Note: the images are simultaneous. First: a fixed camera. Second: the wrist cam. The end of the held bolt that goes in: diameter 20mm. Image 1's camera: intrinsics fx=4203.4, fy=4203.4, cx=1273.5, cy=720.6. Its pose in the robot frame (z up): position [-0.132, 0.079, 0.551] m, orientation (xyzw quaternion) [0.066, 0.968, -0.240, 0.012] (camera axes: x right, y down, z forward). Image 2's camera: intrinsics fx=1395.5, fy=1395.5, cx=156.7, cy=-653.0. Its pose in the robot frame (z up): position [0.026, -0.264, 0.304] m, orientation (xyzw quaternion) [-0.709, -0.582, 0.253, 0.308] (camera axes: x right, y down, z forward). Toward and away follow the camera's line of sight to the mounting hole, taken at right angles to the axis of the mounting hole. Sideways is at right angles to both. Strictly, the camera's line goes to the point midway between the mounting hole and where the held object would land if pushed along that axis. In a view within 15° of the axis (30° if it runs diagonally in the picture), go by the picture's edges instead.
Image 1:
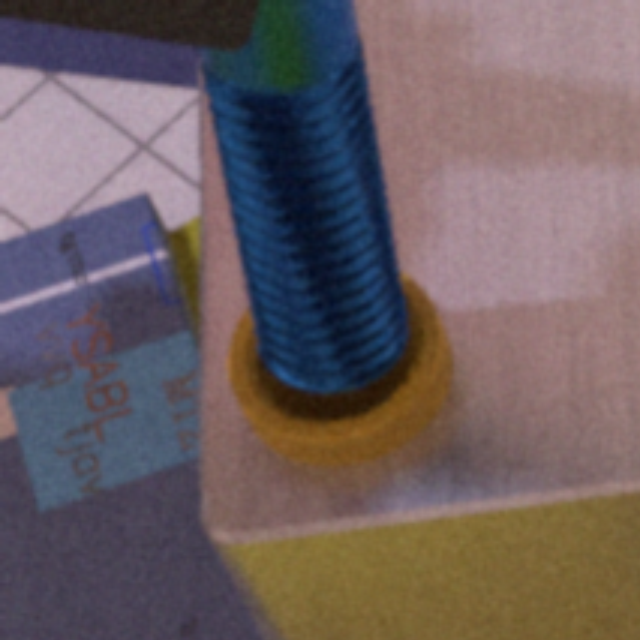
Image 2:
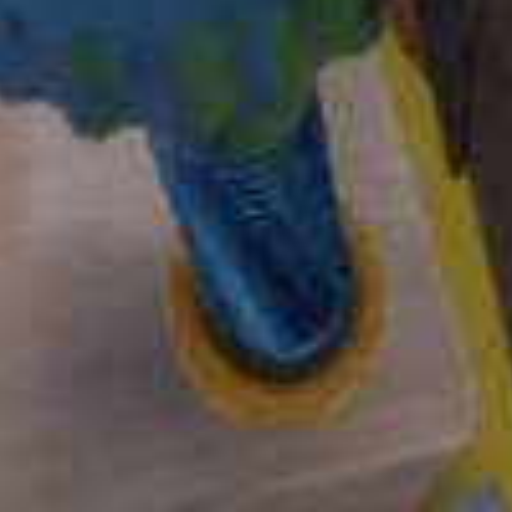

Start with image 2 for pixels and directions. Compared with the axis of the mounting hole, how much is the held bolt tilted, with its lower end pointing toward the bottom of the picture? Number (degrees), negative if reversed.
+6
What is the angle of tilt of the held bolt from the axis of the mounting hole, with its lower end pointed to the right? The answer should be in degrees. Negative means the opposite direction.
+9
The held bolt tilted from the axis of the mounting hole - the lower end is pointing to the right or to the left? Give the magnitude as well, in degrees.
9 deg right
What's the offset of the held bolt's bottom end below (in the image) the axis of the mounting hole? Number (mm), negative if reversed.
-0.5
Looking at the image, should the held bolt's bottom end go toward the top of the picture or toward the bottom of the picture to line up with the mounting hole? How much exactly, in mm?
0.5 mm down
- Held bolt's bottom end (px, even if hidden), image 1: (334, 340)
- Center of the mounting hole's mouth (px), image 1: (334, 347)
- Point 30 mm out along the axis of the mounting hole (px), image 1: (274, 218)
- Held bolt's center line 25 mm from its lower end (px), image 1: (310, 210)
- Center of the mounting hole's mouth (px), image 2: (275, 284)
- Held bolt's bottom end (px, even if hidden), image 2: (275, 276)
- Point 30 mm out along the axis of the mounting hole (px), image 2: (289, 214)
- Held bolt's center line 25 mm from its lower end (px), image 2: (254, 195)
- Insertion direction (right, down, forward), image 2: [0.00, 0.73, 0.68]
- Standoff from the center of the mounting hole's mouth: 1.8 mm
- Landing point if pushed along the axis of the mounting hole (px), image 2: (274, 280)
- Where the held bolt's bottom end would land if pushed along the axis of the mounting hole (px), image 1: (337, 347)
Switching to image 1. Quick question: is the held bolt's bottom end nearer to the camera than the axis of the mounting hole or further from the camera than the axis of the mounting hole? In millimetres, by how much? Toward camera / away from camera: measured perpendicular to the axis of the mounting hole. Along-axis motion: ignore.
0.2 mm nearer
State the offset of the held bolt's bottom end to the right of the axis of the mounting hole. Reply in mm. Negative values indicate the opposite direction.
+0.4
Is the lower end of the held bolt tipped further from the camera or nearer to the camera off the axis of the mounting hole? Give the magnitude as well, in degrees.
5 deg nearer
